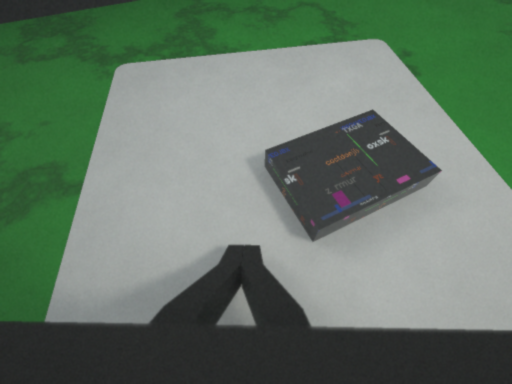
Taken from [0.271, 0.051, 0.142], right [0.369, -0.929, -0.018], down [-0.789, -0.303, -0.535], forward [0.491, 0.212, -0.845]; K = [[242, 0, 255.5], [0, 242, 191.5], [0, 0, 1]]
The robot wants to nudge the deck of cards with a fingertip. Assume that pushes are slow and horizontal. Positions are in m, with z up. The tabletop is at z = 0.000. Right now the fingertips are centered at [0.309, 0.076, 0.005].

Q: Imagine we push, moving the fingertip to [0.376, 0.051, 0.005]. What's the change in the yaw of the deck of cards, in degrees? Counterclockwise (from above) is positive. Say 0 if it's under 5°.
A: -9

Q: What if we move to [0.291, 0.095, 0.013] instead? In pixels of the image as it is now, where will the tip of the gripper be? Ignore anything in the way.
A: [196, 268]
